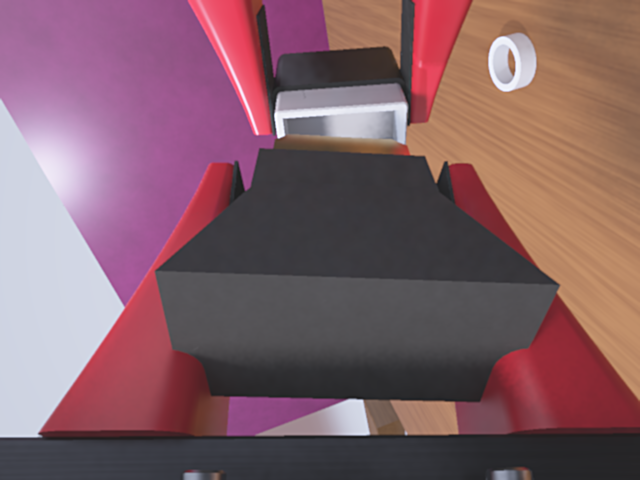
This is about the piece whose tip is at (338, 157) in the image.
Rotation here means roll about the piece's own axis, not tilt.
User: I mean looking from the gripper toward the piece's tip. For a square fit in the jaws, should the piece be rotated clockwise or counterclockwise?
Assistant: Counterclockwise
